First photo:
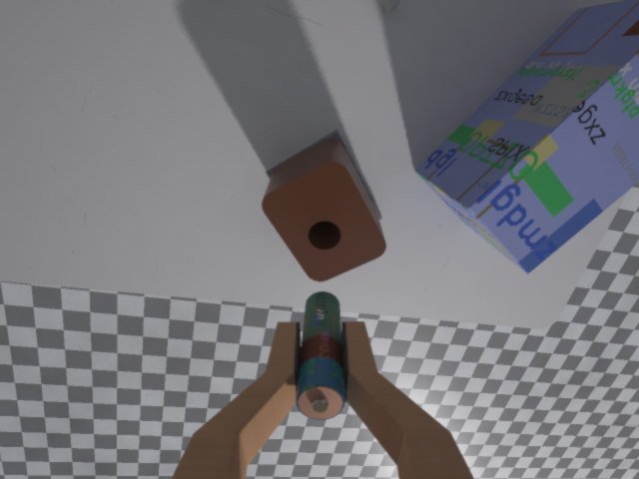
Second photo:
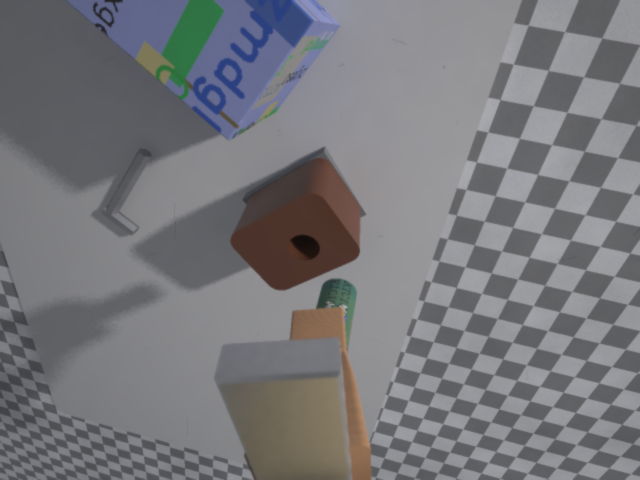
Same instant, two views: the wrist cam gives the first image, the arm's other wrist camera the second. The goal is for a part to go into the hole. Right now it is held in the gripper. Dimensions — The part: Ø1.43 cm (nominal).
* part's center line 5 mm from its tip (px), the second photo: x=337, y=299
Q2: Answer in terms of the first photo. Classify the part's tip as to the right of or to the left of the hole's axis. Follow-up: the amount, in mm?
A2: left, 0.8 mm
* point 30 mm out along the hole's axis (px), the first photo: x=324, y=273
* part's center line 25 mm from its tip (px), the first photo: x=321, y=346
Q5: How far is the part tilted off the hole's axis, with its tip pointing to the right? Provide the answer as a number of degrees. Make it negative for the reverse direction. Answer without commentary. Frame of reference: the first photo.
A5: 1
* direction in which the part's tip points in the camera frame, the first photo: [0.02, -0.41, 0.91]
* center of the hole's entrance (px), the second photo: x=303, y=247
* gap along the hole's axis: 27.5 mm
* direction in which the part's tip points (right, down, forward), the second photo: [0.19, -0.60, 0.78]
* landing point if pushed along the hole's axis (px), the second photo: x=342, y=248
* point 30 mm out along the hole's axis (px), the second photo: x=294, y=293
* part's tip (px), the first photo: x=322, y=305
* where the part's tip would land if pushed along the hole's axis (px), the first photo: x=322, y=268
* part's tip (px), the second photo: x=339, y=290
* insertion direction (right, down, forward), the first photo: [0.01, -0.50, 0.87]
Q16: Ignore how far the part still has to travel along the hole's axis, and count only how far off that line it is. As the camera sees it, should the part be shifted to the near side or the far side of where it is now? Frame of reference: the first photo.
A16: the near side
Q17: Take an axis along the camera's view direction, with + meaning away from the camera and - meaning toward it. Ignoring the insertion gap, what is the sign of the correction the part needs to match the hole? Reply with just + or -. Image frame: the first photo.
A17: -
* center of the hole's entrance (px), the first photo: x=324, y=235
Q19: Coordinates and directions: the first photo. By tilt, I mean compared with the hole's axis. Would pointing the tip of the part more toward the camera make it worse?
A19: No
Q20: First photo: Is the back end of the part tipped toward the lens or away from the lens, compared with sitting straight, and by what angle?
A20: Toward the lens, 6°
